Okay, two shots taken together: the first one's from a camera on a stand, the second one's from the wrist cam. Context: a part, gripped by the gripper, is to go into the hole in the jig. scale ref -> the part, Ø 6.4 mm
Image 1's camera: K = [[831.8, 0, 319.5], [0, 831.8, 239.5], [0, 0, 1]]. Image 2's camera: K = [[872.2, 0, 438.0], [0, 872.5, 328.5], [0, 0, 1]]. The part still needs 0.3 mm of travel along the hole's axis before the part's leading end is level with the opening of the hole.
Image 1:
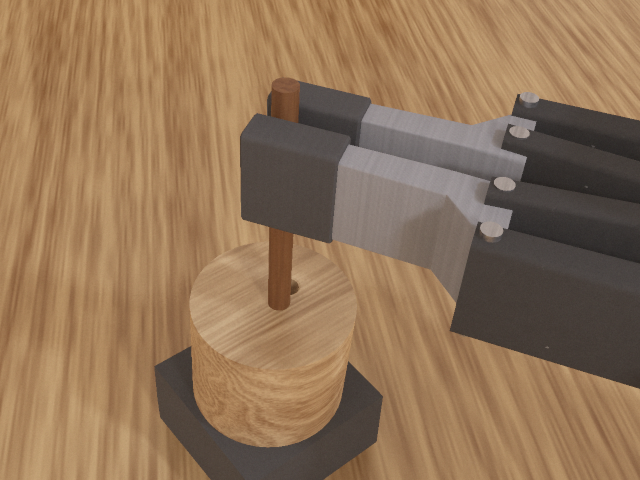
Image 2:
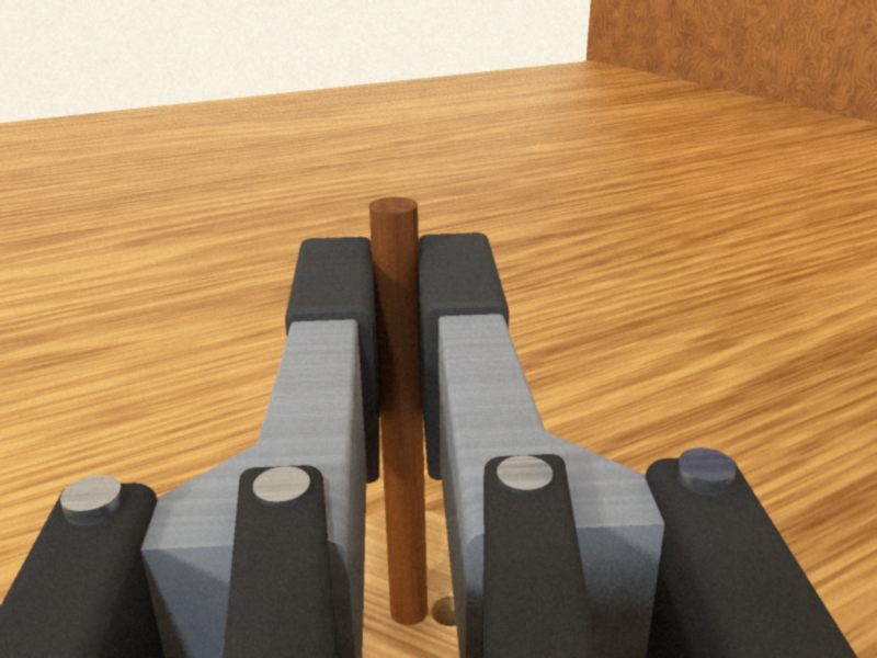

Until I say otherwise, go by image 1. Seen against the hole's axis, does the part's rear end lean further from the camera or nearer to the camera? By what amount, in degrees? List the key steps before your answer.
If it were straight, the part would be seen about 40° from end-on
It's seen about 42° from end-on
Its rear end leans 42 - 40 = 2° further from the camera, so its tip points nearer to the camera
So: Further, 2°

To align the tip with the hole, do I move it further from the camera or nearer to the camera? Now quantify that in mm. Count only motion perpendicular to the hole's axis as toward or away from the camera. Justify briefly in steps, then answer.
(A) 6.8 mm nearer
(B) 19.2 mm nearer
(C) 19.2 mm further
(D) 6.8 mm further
Image 1: tip at [279, 302], hole at [287, 285]
Image 2: tip at [409, 610], hole at [450, 609]
Let g be the gap along the axis, d the offset away from image 1's camera, and s the offset to the right in image 1
s ≈ -2.1 mm
In image 1 it looks -4.9 mm out along the axis: 0.66 g + 0.75 d = -4.9
In image 2 it looks -7.1 mm across the axis (right is positive): 0.94 d + 0.34 s = -7.1
Solving: g = 0.3 mm, d = -6.8 mm
So: D

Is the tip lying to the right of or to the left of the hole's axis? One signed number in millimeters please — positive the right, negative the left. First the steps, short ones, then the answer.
Tip at [279, 302], hole at [287, 285]
Gap along the axis ≈ 0.3 mm
Pushed straight in, it lands at [279, 302]
Its miss has a component of 7.2 px to the left
Scale that way ≈ 3.48 px/mm
Offset = 7.2 / 3.48 = 2.1 mm
So: -2.1

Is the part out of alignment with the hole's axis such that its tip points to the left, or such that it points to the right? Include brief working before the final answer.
Tip at [279, 302]
50 mm back along its center line: [283, 164]
If it were straight, that would be at [289, 168]
The difference has a component of 6.1 px to the left
At about 4.13 px/mm, that's 6.1 / 4.13 = 1.5 mm
Its rear end leans asin(1.5 / 50) = 2° that way, so its tip points to the right
So: Right
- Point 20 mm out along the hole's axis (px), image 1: [291, 237]
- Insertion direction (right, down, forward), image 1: [-0.08, 0.70, 0.71]
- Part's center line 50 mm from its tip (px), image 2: [399, 354]
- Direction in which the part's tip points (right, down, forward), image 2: [0.01, 0.88, 0.47]
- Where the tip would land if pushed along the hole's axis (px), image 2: [409, 612]
